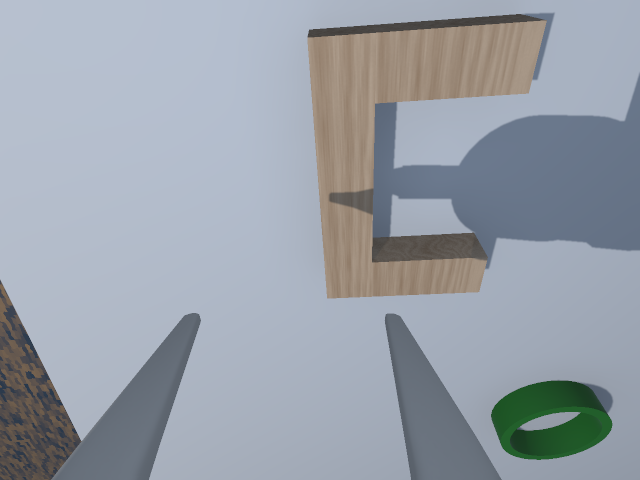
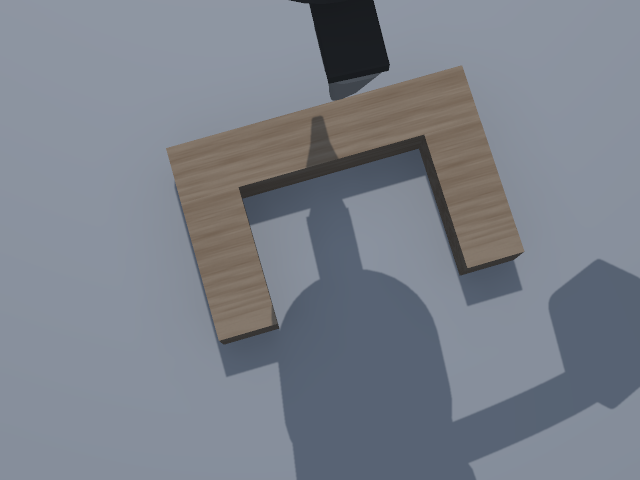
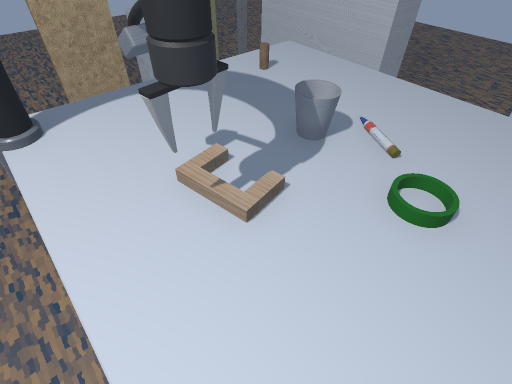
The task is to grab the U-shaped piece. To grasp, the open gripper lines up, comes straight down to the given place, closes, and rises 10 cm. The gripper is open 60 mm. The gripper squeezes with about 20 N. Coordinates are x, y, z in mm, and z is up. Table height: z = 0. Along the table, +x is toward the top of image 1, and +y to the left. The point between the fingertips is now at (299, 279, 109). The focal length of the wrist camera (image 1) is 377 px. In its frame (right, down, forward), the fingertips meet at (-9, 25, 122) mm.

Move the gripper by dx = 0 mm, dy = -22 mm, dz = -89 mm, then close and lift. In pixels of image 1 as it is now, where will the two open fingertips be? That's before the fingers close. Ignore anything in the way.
(289, 188) and (405, 188)

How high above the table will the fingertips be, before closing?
20 mm

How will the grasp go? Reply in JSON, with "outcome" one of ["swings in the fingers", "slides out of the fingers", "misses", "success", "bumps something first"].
{"outcome": "success"}

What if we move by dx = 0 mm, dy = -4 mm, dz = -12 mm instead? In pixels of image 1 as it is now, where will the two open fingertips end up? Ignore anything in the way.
(220, 292) and (392, 292)

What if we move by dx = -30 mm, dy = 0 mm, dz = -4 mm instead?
(216, 364) and (374, 365)

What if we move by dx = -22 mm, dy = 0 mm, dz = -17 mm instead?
(221, 324) and (374, 324)

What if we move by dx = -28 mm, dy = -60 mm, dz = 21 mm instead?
(385, 428) and (572, 429)

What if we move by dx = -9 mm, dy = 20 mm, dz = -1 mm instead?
(147, 332) and (323, 332)

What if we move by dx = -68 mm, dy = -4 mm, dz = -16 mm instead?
(245, 393) and (374, 393)

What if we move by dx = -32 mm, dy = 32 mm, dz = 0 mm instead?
(131, 376) and (291, 376)

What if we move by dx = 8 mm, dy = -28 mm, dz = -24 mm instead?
(289, 253) and (454, 253)
